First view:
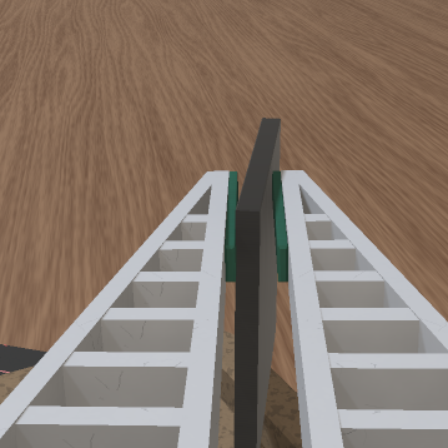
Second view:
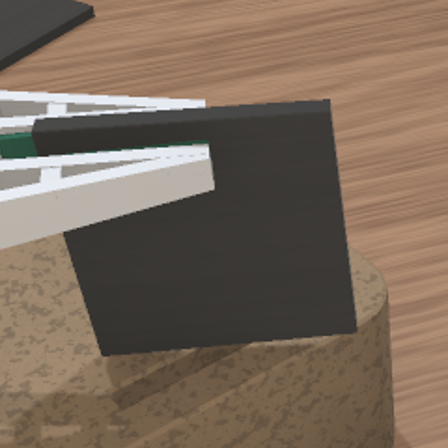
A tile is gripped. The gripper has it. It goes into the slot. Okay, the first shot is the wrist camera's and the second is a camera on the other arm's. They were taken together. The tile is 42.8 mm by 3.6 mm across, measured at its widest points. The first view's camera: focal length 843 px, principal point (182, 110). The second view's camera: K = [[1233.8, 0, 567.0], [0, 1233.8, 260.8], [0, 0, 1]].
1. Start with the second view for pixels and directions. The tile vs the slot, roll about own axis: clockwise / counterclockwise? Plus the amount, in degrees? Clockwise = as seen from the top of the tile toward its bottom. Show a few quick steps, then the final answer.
Across its bottom, its midline runs from (103, 350) to (357, 326)
Matched to the slot, that would run from (119, 401) to (333, 282)
So it's rolled about 35° clockwise
=> 35 deg clockwise

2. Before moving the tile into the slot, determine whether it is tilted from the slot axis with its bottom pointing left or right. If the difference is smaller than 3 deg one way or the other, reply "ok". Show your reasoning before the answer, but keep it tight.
Bottom at (232, 338)
30 mm back along its center line: (202, 201)
If it were straight, that would be at (209, 198)
The difference has a component of 7.6 px left
At about 6.64 px/mm, that's 7.6 / 6.64 = 1.1 mm
Its top leans asin(1.1 / 30) = 2° that way, so its bottom points right
=> ok

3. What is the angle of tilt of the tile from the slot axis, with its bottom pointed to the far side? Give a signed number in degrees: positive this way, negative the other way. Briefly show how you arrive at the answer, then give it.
If it were straight, the tile would be seen about 48° from end-on
It's seen about 47° from end-on
Its top leans 48 - 47 = 1° to the near side, so its bottom points to the far side
=> +1

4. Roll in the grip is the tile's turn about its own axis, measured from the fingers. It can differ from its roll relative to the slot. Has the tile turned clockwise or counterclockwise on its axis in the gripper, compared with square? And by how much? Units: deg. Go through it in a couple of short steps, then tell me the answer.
Across its bottom, its midline runs from (103, 350) to (357, 326)
Square in the fingers, that would run from (102, 359) to (356, 318)
So it's rolled about 6° clockwise
=> 6 deg clockwise

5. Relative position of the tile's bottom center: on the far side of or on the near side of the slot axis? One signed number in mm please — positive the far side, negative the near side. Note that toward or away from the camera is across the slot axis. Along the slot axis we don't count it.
-2.4

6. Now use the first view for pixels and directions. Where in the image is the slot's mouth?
(244, 404)

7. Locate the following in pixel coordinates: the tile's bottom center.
(257, 393)

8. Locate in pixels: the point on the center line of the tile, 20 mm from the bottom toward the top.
(259, 296)

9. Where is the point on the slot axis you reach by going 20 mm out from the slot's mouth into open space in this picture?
(243, 306)

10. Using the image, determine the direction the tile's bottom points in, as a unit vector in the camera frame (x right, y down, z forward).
[0.01, 0.95, 0.30]

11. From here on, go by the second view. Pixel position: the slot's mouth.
(232, 339)

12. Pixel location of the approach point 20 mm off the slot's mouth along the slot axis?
(218, 250)

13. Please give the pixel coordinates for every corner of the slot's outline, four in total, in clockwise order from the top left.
(109, 391), (327, 279), (343, 292), (124, 406)

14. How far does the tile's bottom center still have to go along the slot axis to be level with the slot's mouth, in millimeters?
2.4 mm

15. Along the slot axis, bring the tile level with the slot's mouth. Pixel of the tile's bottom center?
(233, 348)

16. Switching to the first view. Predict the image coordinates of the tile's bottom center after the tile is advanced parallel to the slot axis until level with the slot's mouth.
(257, 404)

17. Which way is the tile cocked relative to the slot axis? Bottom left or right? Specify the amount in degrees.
1 deg left
